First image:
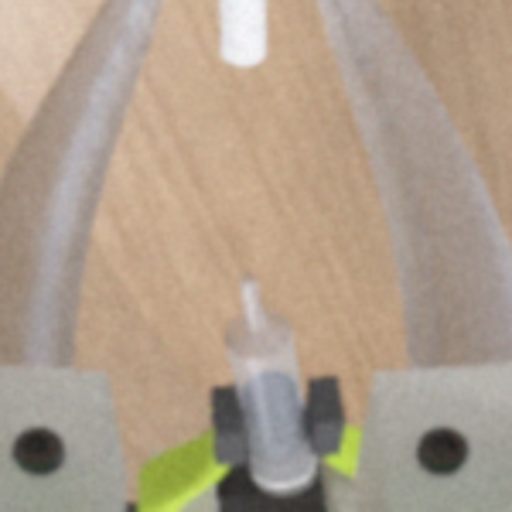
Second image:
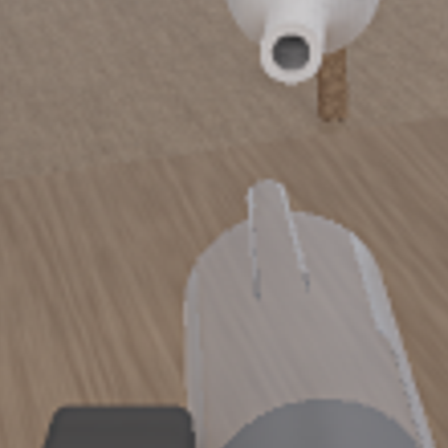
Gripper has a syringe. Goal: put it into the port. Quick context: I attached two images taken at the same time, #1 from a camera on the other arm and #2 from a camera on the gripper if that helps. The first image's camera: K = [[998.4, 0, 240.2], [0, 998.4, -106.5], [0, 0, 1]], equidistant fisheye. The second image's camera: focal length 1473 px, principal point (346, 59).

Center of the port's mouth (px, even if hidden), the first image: (243, 53)
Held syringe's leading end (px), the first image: (247, 277)
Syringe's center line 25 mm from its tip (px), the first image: (260, 346)
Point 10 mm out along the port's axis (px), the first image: (244, 98)
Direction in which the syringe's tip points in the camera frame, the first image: [-0.13, -0.88, -0.45]
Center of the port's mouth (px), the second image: (291, 52)
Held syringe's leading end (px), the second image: (266, 197)
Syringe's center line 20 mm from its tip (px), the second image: (284, 305)
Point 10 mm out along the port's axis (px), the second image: (287, 73)
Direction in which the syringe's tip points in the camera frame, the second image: [-0.12, -0.31, 0.94]
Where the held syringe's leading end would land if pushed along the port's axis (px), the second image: (291, 42)
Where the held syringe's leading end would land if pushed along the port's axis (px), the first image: (244, 57)
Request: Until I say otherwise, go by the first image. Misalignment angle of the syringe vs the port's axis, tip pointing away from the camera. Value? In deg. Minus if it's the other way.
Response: -4
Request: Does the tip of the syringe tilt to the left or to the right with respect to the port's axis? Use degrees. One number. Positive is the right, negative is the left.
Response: -7
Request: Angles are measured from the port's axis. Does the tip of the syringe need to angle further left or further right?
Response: Further right
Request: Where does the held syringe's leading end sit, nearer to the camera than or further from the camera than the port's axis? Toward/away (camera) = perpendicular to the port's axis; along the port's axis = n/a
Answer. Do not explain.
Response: Nearer
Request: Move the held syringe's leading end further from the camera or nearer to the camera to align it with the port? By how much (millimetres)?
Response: 1.4 mm further
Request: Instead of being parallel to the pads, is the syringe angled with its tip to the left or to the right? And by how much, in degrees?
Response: 7° left
